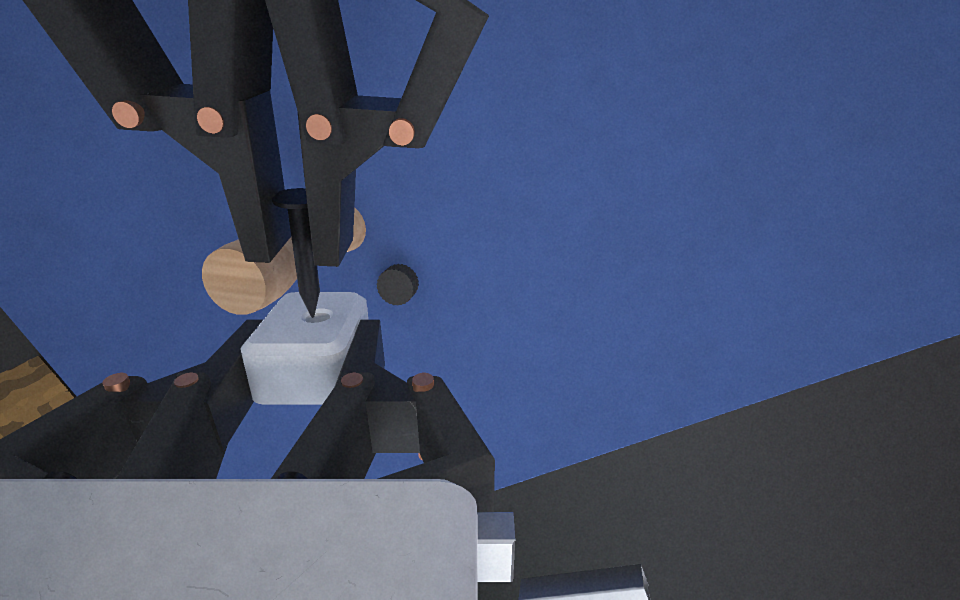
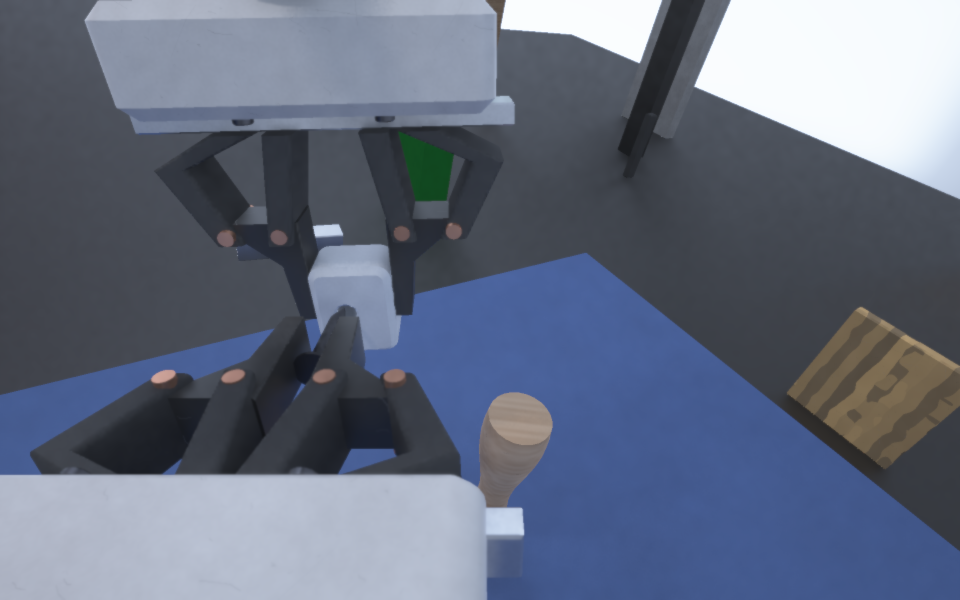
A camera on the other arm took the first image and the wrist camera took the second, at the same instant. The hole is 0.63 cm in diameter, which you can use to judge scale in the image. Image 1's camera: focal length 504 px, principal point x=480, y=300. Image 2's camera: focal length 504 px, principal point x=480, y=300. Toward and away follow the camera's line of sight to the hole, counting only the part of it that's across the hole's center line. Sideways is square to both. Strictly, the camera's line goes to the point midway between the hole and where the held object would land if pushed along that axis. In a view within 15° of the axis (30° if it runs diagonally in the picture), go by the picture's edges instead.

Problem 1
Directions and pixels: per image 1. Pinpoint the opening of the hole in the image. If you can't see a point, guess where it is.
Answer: x=317, y=315

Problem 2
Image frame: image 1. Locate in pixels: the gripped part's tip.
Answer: x=312, y=317

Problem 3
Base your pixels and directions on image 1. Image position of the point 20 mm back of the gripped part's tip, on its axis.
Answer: x=303, y=244

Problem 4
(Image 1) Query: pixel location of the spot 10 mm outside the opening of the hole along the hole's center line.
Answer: x=311, y=280

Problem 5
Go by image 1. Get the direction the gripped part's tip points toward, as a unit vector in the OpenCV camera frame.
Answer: [-0.06, 0.86, 0.51]

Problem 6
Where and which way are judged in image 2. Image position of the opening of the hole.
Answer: x=346, y=314

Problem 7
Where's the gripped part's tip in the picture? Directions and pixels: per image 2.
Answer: x=343, y=308

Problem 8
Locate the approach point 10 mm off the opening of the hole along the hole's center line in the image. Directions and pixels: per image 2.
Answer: x=340, y=334

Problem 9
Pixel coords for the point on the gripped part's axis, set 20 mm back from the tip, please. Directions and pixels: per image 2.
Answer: x=326, y=345

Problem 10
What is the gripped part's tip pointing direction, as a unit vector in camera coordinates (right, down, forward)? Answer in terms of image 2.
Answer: [0.01, -0.49, 0.87]

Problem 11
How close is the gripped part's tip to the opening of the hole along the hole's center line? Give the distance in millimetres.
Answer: 1.3 mm

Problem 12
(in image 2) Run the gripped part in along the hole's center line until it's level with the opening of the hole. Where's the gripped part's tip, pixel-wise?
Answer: x=344, y=306

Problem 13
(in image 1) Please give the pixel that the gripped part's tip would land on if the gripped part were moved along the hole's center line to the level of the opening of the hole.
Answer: x=313, y=321

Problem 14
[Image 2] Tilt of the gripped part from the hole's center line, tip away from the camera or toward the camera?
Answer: away

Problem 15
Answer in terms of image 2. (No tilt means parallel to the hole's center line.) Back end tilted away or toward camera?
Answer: toward

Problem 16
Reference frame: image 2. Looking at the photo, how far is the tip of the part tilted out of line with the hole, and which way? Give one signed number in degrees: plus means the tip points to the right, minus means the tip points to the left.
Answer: 5°

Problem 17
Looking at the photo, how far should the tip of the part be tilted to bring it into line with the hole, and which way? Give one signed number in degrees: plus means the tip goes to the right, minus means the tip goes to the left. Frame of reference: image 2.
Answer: -5°

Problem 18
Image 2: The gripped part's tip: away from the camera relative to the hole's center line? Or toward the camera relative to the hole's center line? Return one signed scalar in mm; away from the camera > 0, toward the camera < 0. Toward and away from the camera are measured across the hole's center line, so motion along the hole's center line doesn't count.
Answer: -3.1

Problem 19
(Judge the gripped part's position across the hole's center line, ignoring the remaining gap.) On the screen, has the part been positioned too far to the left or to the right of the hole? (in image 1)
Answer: It has been positioned too far to the left.

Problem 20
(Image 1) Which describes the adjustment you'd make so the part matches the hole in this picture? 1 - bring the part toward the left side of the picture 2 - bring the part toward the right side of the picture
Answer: 2
